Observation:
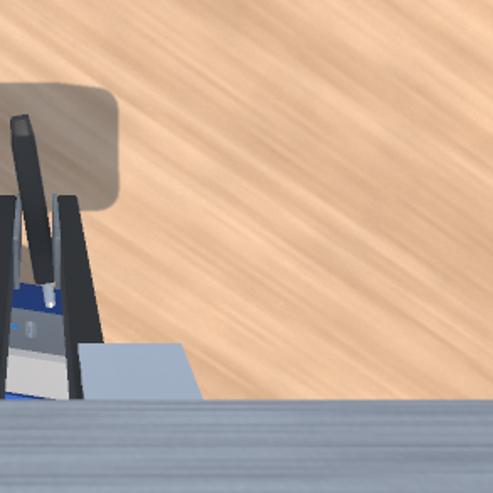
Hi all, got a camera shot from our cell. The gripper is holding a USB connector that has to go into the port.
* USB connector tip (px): (50, 300)
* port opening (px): (30, 329)
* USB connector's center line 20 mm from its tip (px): (37, 226)
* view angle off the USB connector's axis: 65°
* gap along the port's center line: 9.1 mm
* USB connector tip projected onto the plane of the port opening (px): (44, 333)

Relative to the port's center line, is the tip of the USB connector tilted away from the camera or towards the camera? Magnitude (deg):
3° away

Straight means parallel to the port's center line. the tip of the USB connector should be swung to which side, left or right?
left
